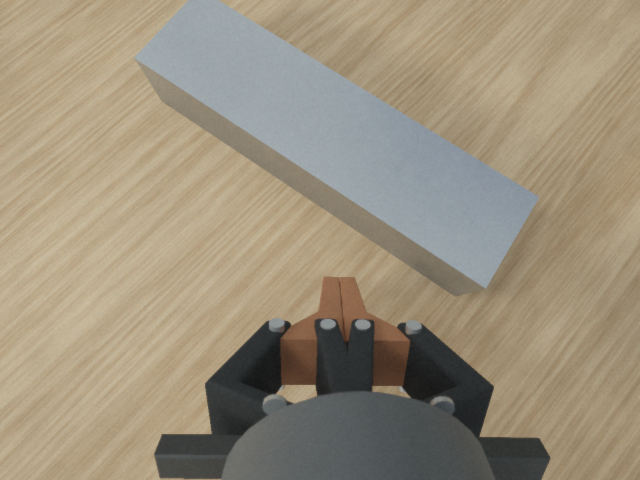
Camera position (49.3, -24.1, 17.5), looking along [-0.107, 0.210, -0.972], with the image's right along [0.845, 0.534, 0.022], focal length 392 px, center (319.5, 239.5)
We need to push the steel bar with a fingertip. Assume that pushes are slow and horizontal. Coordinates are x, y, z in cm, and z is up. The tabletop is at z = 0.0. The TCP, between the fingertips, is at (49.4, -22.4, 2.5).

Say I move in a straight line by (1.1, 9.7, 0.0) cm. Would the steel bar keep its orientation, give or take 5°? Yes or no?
No

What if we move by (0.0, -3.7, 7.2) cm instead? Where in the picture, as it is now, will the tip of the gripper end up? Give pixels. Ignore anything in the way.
(258, 431)
